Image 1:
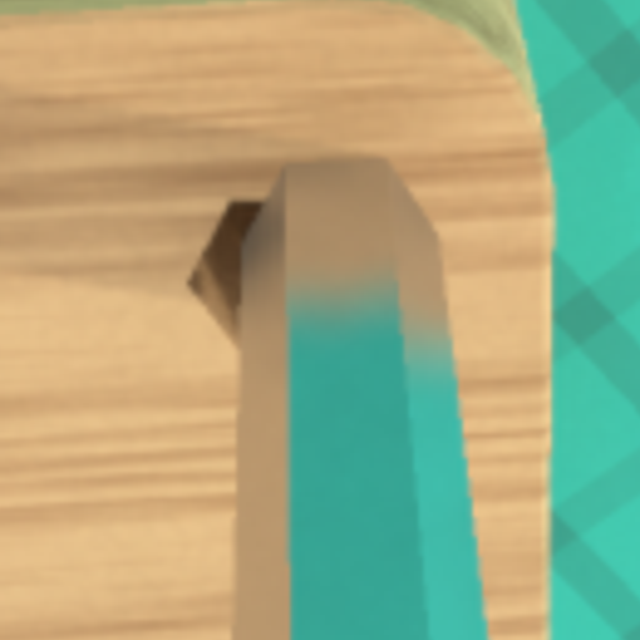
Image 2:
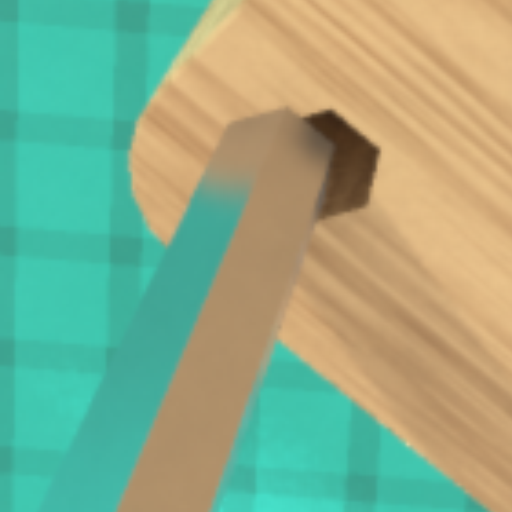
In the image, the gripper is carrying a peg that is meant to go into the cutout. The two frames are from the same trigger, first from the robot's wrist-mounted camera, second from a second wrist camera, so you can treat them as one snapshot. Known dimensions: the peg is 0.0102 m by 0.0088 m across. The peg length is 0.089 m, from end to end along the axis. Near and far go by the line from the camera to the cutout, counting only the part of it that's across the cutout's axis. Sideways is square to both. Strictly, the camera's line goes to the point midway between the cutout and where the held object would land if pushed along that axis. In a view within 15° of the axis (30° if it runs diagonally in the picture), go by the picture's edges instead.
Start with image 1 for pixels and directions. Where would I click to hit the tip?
(340, 240)
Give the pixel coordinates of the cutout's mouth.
(287, 277)
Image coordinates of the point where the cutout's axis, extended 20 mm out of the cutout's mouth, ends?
(291, 488)
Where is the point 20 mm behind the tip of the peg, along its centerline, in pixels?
(350, 446)
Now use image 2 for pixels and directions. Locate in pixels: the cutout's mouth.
(319, 166)
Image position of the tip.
(275, 162)
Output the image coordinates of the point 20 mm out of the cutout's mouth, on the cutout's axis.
(272, 297)
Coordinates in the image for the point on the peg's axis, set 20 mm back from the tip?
(221, 294)
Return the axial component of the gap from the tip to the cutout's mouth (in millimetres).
0
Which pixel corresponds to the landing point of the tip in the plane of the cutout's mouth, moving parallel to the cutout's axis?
(276, 161)
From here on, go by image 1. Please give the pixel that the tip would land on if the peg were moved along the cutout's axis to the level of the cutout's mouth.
(340, 238)
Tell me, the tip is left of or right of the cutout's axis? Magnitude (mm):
3 mm right
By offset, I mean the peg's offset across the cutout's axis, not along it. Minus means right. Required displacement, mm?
3 mm
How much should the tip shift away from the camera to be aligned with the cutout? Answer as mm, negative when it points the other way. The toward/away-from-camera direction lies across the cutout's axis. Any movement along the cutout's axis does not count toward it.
2
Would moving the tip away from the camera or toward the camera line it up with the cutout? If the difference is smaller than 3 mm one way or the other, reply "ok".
ok
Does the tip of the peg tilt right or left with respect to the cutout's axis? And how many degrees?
0°
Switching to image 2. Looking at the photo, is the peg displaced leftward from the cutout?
Yes
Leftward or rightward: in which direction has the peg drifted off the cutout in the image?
Leftward
